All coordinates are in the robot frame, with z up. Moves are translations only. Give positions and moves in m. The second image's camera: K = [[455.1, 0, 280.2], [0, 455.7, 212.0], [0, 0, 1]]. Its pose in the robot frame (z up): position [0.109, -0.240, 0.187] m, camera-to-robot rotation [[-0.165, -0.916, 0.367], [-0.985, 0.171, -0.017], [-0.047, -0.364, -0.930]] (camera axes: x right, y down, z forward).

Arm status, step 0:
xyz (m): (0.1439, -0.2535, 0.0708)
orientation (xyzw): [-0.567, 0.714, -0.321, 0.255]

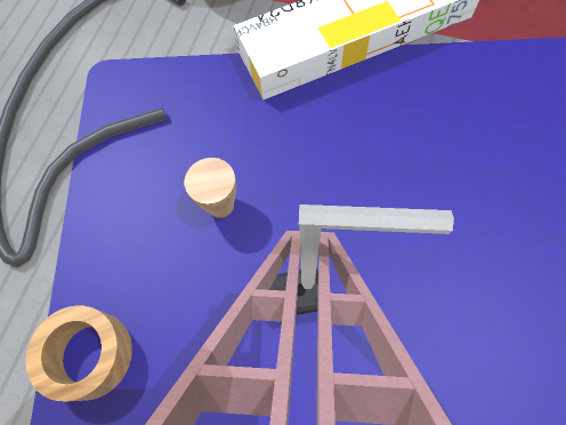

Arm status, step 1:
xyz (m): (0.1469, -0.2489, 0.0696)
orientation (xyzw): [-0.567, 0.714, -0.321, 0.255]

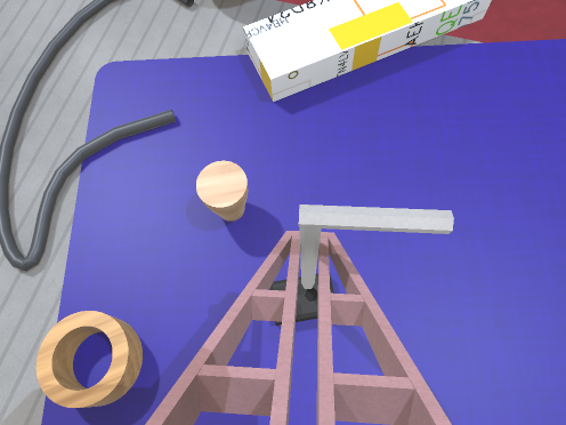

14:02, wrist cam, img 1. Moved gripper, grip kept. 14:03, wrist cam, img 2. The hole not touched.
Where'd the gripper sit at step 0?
(0.1439, -0.2535, 0.0708)

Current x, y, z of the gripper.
(0.1469, -0.2489, 0.0696)

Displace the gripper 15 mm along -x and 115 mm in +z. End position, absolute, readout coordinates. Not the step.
(0.1319, -0.2489, 0.1846)
